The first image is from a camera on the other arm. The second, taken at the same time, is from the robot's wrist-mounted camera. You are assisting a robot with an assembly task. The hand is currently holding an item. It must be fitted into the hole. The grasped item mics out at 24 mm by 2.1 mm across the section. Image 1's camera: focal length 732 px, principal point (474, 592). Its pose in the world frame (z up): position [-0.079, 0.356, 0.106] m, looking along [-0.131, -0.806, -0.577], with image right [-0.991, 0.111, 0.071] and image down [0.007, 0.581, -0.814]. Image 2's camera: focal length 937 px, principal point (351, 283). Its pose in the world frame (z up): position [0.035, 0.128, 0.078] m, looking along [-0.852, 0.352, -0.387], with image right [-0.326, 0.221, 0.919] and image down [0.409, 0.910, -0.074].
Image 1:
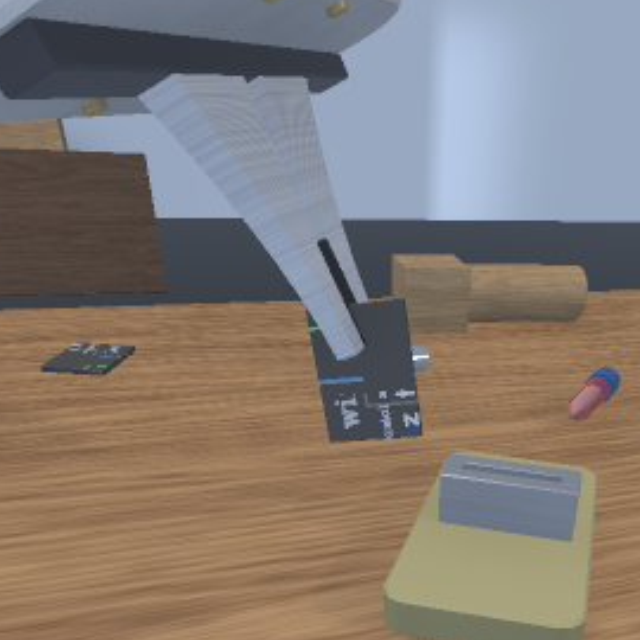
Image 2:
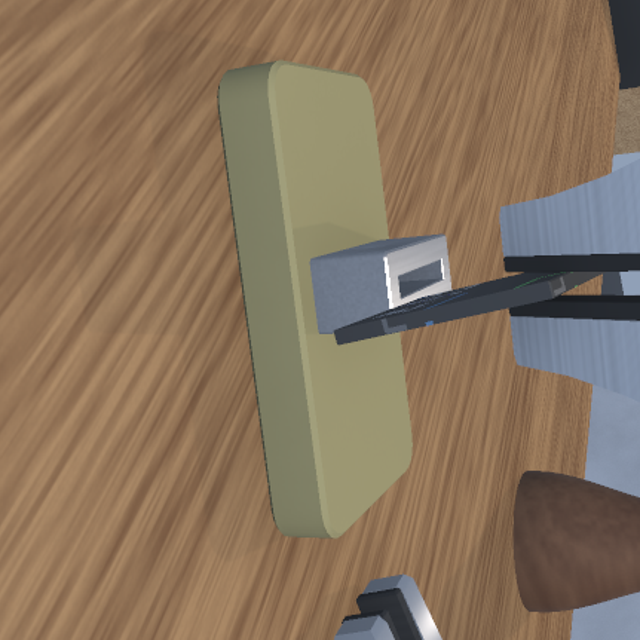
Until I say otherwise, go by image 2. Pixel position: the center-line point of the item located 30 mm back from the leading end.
(573, 275)

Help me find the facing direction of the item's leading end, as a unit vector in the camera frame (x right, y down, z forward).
[-0.79, 0.21, 0.58]

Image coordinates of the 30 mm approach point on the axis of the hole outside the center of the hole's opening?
(591, 264)

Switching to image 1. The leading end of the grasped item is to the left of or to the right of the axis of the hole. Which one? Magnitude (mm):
Left, 34.9 mm

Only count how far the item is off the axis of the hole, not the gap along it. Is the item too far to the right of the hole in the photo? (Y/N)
N

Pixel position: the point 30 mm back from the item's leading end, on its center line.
(356, 312)

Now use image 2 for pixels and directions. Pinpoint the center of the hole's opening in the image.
(422, 277)

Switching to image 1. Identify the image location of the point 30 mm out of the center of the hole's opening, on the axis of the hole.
(525, 353)

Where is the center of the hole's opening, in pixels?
(512, 472)

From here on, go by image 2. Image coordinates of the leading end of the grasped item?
(381, 320)

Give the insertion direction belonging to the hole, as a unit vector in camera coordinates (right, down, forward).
[-0.92, 0.07, 0.39]

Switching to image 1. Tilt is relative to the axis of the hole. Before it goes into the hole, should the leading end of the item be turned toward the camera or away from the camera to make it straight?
away

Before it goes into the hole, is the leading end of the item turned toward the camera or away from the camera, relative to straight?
toward

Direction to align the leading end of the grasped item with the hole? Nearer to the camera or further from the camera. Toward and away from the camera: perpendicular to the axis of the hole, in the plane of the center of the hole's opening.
Nearer

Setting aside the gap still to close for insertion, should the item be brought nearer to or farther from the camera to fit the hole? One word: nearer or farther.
nearer

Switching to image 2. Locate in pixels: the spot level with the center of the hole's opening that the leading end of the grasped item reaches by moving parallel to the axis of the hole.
(351, 321)

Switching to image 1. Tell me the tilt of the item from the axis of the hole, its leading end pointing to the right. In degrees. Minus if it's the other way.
10

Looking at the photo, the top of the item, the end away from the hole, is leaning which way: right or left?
left

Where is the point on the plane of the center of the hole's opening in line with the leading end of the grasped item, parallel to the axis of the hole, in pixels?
(376, 456)

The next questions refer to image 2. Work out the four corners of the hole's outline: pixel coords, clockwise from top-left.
(398, 277), (441, 260), (443, 278), (400, 297)

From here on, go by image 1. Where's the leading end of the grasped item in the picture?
(376, 438)

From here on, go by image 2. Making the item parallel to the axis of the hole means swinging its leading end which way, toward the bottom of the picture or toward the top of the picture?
Up

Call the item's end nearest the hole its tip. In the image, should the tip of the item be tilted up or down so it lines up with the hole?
up
